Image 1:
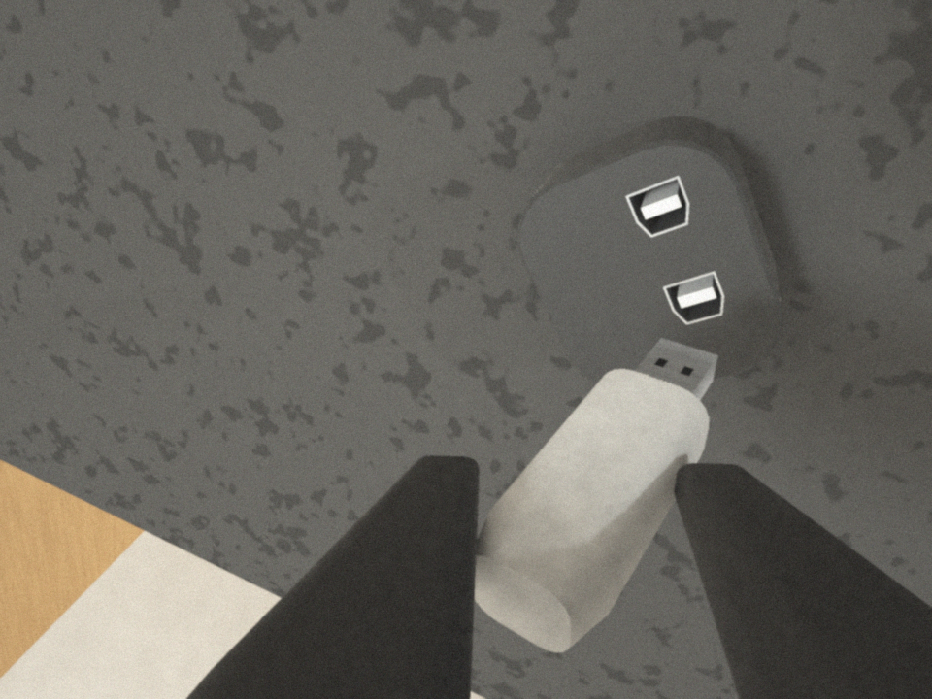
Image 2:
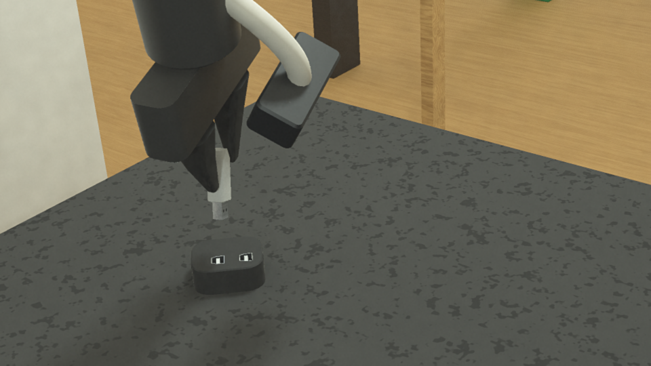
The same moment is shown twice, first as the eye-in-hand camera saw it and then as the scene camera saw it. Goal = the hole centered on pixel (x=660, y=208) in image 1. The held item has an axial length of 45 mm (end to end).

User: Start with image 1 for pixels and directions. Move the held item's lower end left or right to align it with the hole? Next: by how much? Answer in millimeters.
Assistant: 8 mm left

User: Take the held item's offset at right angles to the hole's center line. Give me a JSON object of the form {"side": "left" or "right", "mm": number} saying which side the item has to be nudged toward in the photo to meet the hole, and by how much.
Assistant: {"side": "left", "mm": 8}

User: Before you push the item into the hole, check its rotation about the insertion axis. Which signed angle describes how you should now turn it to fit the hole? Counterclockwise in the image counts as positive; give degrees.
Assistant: +27.7°

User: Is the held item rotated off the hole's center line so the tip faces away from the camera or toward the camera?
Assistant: Toward

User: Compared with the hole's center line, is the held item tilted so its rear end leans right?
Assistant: No

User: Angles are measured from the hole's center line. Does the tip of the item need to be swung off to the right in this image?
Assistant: No.

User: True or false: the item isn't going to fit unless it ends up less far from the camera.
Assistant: True
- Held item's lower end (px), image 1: (685, 366)
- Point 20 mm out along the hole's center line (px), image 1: (649, 253)
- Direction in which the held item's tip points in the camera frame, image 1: [0.58, -0.50, 0.65]
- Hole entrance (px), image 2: (245, 257)
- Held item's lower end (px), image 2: (220, 218)
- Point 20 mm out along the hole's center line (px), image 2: (243, 231)
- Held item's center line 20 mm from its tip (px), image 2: (219, 188)
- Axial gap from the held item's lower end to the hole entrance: 32 mm
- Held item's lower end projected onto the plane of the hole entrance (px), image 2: (225, 260)
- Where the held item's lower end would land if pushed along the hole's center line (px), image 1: (695, 274)

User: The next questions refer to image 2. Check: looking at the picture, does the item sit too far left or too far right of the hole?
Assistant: Too far left

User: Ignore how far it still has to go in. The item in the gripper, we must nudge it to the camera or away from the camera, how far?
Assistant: Away from the camera, 1 mm.

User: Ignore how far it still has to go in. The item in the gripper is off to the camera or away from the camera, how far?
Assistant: To the camera, 1 mm.
